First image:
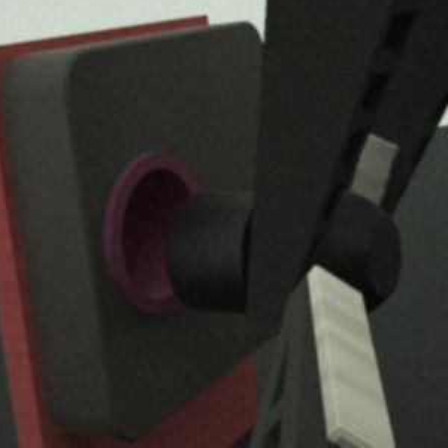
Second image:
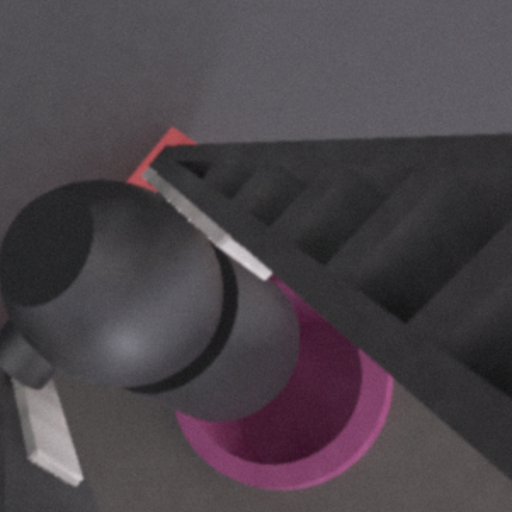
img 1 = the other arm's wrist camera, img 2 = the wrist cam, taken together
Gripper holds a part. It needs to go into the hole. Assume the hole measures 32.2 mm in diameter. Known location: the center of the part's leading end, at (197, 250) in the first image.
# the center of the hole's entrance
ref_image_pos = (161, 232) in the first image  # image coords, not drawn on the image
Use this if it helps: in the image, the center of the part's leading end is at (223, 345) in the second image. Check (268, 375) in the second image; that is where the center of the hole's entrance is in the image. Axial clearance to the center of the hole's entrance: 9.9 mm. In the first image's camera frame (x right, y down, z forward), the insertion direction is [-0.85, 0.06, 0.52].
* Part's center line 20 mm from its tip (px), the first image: (268, 253)
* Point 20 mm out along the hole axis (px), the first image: (229, 234)
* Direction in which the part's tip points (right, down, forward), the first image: [-0.85, 0.06, 0.52]
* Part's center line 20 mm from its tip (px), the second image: (160, 310)
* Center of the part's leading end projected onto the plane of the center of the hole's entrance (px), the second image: (251, 360)
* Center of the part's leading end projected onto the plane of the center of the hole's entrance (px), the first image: (164, 249)
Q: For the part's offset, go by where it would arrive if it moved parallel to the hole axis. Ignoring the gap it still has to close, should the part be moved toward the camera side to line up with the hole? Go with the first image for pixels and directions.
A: Yes
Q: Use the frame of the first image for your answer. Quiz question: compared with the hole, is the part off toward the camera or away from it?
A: Away from it
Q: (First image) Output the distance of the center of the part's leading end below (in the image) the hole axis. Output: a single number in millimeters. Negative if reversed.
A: 4.2
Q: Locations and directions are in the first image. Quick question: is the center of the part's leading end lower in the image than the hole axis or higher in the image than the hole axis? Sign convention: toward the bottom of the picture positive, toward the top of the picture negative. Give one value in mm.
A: 4.2
